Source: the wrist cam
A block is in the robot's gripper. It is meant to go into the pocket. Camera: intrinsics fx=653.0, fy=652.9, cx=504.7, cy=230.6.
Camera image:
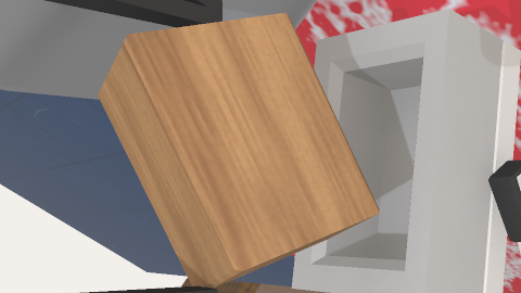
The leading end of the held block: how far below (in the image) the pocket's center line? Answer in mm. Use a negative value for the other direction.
-2
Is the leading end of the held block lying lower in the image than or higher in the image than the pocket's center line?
higher
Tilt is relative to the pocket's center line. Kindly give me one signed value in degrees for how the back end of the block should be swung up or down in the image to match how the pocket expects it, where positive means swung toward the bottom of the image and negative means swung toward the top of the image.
-28°
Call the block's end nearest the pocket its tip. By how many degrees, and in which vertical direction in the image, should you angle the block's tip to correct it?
28° down
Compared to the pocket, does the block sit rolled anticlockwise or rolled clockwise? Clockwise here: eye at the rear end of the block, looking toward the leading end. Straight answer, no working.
anticlockwise
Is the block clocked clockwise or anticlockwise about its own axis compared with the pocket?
anticlockwise
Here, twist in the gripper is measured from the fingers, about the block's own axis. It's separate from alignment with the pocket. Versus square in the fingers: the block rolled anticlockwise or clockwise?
anticlockwise
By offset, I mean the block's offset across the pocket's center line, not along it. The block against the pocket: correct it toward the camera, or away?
toward the camera
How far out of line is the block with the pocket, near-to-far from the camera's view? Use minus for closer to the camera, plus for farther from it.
+1 mm
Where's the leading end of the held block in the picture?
(310, 134)
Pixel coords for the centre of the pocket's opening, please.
(364, 158)
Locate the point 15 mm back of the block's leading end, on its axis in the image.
(233, 156)
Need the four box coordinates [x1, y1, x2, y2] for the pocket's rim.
[317, 53, 416, 259]
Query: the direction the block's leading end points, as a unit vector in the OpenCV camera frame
[0.65, -0.35, 0.68]
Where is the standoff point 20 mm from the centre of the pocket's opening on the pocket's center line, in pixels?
(275, 134)
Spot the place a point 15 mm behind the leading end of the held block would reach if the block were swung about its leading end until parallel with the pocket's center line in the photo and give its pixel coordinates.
(234, 112)
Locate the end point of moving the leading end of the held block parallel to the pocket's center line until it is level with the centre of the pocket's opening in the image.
(362, 148)
